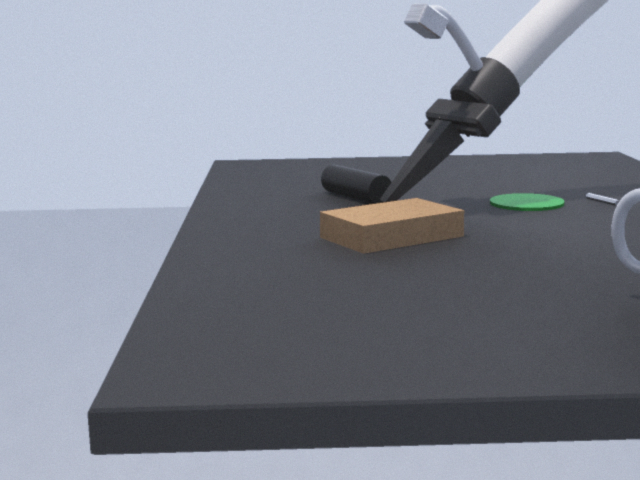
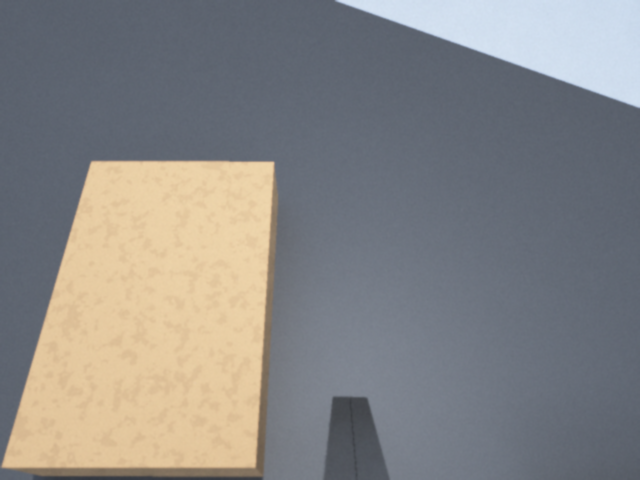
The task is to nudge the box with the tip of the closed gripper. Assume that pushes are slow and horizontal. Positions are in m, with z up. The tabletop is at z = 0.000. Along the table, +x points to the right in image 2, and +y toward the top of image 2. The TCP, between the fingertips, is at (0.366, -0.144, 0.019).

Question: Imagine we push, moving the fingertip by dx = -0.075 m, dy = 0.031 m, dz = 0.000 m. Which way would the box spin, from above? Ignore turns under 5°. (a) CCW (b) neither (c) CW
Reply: c
